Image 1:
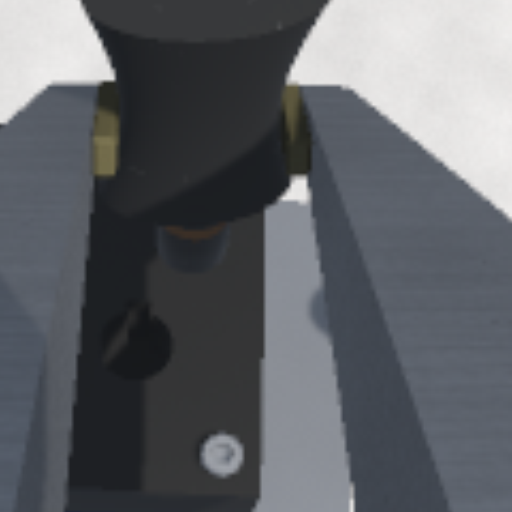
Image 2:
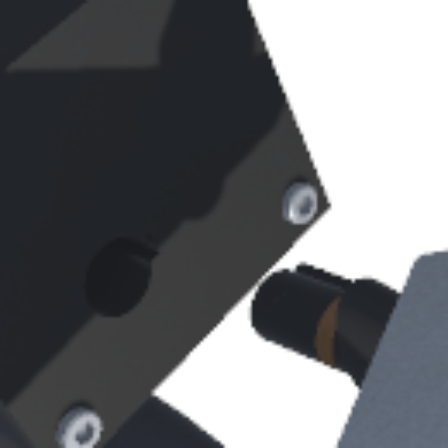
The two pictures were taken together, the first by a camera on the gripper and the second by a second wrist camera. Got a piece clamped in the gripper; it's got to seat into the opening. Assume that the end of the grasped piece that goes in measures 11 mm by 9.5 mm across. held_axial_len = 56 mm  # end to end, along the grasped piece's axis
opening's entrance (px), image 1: (135, 345)
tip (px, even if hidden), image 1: (191, 242)
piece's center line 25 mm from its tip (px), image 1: (197, 152)
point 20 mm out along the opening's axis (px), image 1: (132, 294)
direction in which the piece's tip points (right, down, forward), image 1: [-0.01, 0.46, 0.89]
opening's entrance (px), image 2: (119, 277)
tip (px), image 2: (275, 303)
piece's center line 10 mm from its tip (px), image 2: (333, 326)
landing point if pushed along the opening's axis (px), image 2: (188, 269)
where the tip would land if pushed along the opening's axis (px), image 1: (188, 287)
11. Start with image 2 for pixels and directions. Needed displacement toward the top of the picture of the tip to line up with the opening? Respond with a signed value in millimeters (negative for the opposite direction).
-4.4
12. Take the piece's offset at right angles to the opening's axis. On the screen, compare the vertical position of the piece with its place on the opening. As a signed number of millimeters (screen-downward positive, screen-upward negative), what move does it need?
+4.4 mm
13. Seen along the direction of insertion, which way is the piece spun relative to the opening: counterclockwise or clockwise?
It's spun counterclockwise.
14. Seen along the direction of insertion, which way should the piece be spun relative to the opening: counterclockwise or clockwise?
It should be spun clockwise.
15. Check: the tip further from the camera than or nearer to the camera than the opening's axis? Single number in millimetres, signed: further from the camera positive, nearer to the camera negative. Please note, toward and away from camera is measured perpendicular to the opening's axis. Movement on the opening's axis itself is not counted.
+10.9
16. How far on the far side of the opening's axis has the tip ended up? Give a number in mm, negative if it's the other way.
+10.9
